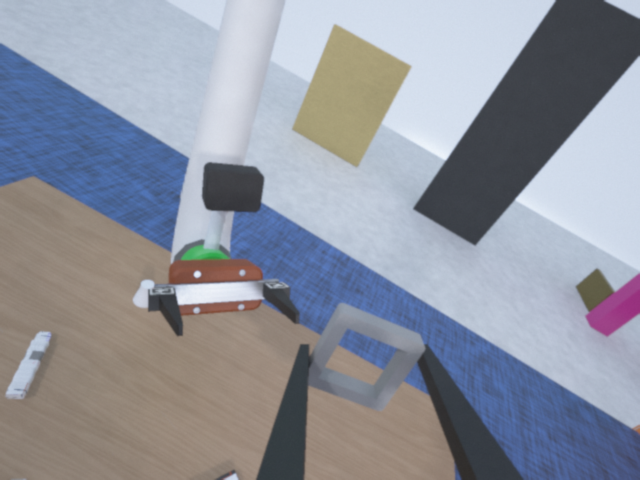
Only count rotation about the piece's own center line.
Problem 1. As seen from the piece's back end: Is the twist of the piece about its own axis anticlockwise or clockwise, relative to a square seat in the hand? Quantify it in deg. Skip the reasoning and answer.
24.7° clockwise
